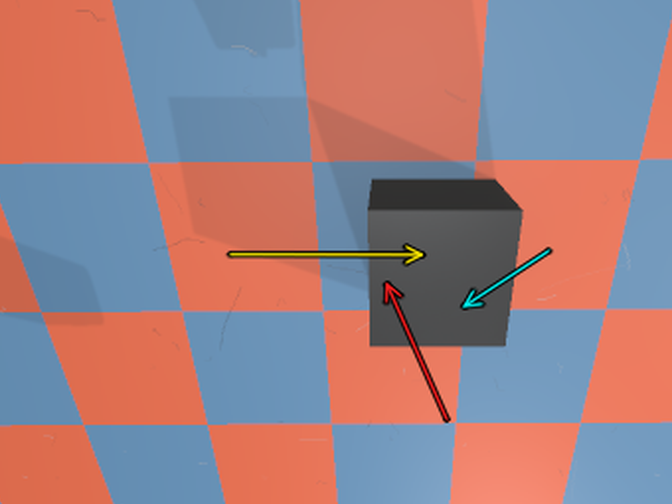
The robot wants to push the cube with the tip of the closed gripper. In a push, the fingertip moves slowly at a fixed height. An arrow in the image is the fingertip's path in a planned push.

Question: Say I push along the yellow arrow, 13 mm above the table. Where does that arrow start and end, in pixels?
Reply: From [229, 254] to [421, 254]

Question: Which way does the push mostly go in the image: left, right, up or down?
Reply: right

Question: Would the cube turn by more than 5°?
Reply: No.
